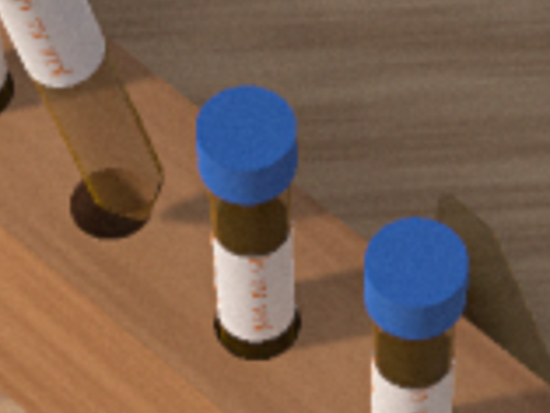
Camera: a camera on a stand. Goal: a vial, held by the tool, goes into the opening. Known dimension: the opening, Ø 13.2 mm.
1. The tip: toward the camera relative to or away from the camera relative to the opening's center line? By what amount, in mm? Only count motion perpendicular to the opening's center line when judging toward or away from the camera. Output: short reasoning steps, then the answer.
Tip at (142, 211), opening at (111, 203)
Gap along the axis ≈ 2.7 mm
Pushed straight in, it lands at (143, 220)
Its miss has a component of 20.9 px toward the camera
Scale that way ≈ 5.47 px/mm
Offset = 20.9 / 5.47 = 3.8 mm
Final answer: toward, 3.8 mm
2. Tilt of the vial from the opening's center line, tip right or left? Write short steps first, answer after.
Tip at (142, 211)
50 mm back along its center line: (61, 45)
If it were straight, that would be at (119, 25)
The difference has a component of 60.2 px left
At about 7.16 px/mm, that's 60.2 / 7.16 = 8.4 mm
Its upper end leans asin(8.4 / 50) = 10° that way, so its tip points right
Final answer: right
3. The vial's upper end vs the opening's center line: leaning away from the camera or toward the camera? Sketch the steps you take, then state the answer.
If it were straight, the vial would be seen about 32° from end-on
It's seen about 31° from end-on
Its upper end leans 32 - 31 = 1° toward the camera, so its tip points away from the camera
Final answer: toward
